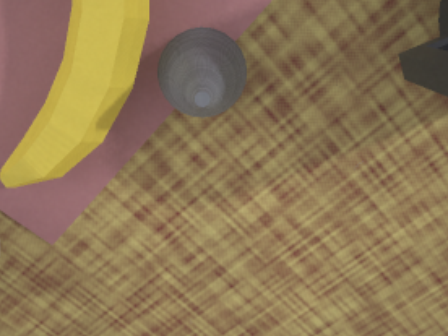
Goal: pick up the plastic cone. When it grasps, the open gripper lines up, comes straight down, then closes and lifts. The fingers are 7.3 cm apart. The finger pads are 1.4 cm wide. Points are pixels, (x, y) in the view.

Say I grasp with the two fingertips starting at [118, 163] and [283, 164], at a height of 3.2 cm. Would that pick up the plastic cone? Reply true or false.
false
